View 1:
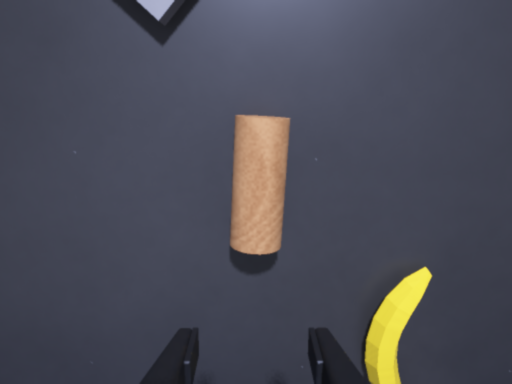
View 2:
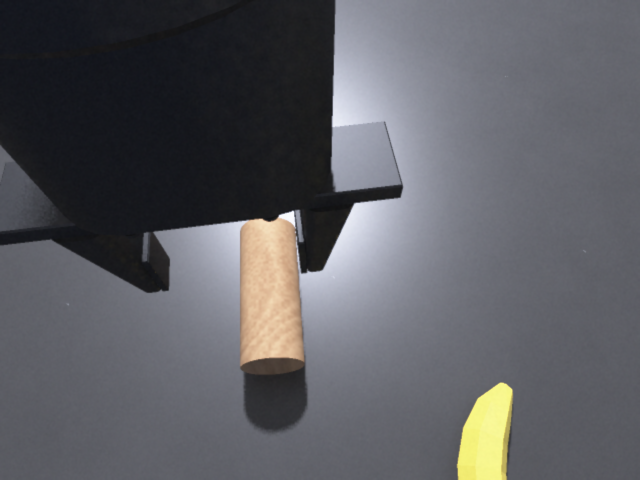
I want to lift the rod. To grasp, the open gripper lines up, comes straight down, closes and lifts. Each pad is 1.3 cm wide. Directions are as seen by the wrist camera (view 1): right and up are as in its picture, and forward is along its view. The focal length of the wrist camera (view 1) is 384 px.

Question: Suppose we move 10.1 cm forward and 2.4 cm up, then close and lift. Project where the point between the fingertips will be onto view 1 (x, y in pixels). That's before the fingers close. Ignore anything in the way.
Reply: [254, 249]

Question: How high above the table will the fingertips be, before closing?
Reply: 4.1 cm

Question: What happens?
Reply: The fingers miss it, and close on air.
